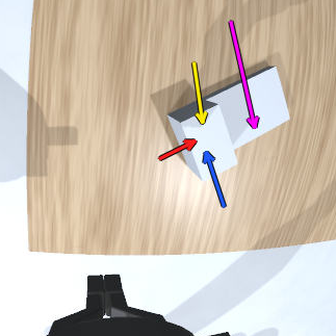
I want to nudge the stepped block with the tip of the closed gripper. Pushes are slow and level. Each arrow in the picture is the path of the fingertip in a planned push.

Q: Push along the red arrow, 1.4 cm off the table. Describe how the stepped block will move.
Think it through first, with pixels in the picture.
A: The push goes from (160, 158) to (194, 141).
In the picture, it goes mostly right.
The center of mass is at (223, 125).
The push's line passes through the center of mass.
Pushing right, through the center of mass, slides it with almost no turn.
Answer: It slides along with almost no turn.
